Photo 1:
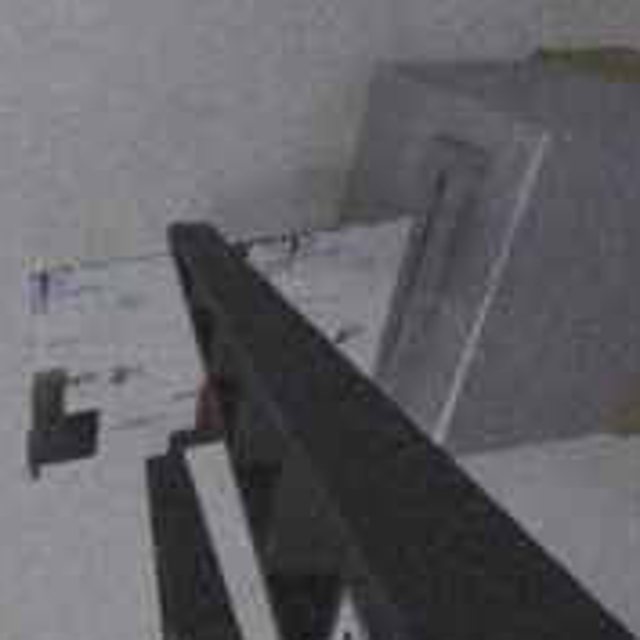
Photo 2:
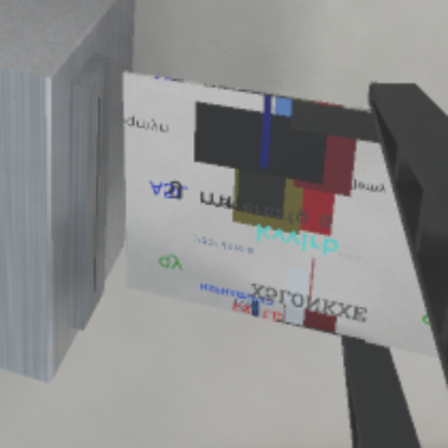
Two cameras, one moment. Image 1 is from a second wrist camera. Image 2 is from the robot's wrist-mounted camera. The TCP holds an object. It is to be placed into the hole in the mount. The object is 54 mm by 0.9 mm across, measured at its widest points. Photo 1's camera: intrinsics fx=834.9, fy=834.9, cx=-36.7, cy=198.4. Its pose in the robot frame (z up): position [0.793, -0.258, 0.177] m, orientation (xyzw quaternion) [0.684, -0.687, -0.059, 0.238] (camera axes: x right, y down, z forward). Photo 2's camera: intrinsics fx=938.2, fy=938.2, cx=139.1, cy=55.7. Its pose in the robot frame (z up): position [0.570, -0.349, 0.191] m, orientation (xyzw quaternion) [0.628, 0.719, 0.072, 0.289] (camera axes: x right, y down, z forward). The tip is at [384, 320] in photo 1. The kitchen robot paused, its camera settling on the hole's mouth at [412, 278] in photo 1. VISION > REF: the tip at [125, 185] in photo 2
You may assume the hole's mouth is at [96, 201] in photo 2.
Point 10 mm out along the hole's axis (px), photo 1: [375, 282]
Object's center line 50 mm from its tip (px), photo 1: [187, 356]
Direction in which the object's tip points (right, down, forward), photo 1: [0.97, -0.12, 0.22]
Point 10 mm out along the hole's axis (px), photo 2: [140, 212]
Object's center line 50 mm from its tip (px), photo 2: [367, 232]
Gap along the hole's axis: 7.3 mm
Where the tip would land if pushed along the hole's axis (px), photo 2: [92, 177]
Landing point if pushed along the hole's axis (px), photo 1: [411, 317]

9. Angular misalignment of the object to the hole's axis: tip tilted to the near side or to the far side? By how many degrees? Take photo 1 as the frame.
Near side, 2°

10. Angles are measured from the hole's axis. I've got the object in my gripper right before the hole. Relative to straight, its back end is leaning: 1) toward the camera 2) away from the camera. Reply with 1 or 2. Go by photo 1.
2

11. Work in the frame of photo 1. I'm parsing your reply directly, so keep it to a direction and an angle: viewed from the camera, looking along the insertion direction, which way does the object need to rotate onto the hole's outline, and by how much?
counterclockwise 2°

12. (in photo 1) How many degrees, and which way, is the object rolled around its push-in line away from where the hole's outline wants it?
2° clockwise.

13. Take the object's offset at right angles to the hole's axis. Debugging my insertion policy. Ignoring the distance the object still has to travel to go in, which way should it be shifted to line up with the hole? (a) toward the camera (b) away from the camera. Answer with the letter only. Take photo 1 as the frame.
a

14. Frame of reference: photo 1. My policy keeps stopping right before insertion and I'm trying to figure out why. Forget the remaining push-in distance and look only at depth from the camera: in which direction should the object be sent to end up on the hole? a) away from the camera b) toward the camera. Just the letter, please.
b

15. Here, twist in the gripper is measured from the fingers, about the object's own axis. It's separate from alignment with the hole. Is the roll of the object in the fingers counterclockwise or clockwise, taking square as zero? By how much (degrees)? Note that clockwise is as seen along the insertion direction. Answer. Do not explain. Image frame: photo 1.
0°

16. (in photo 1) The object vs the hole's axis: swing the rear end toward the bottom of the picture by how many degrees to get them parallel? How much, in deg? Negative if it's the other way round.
-3

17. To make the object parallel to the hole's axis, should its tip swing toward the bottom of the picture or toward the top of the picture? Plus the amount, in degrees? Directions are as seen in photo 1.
Down, 3°

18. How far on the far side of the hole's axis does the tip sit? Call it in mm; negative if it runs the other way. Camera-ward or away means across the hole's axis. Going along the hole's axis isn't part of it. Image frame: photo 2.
-7.9

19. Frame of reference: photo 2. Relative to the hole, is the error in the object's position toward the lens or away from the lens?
Toward the lens
